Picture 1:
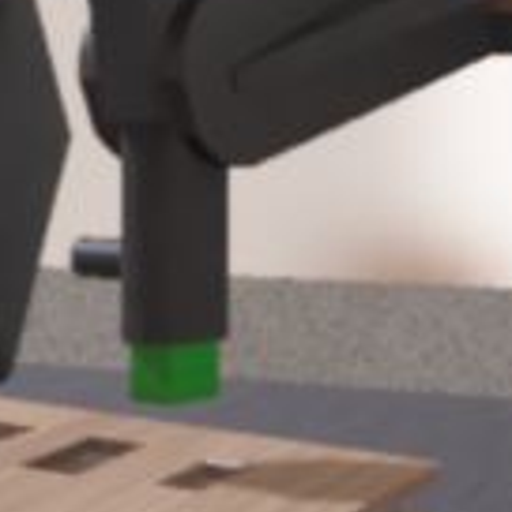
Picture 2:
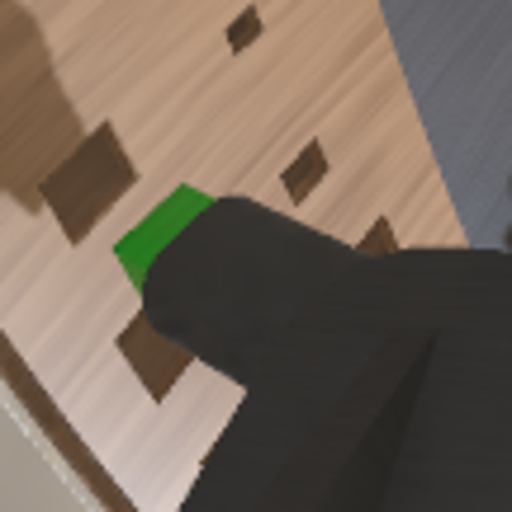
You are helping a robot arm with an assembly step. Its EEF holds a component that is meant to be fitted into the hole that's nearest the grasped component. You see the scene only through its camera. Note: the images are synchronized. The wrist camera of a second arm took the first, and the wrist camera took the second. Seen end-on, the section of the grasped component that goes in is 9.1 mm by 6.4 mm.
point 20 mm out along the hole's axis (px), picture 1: (188, 312)
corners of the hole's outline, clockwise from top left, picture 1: (153, 483), (204, 459), (249, 466), (199, 491)
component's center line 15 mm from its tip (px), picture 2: (261, 297)
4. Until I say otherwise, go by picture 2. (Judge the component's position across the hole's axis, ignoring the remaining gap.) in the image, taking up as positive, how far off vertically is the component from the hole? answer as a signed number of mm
-3.1 mm
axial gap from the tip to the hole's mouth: 8.7 mm
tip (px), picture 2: (160, 240)
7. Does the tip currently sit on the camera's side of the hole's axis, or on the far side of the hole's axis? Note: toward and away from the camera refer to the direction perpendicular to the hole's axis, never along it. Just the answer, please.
far side
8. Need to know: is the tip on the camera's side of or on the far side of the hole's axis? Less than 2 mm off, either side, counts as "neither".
far side
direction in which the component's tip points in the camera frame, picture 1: [-0.02, 0.99, 0.12]
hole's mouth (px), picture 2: (90, 182)
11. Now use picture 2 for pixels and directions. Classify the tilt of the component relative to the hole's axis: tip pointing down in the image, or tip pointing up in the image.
up
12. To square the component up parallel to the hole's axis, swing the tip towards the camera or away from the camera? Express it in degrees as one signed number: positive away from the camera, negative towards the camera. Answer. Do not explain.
-4
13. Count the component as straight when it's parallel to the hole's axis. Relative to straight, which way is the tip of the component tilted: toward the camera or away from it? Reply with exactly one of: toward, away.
away
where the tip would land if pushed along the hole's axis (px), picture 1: (181, 468)
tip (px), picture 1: (175, 399)
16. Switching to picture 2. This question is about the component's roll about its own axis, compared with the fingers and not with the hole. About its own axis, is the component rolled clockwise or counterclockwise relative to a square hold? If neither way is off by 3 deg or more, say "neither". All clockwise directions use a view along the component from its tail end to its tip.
neither
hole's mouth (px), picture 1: (202, 474)
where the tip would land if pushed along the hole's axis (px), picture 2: (102, 221)
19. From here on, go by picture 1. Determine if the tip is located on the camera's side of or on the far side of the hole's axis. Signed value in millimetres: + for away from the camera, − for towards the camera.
3.3
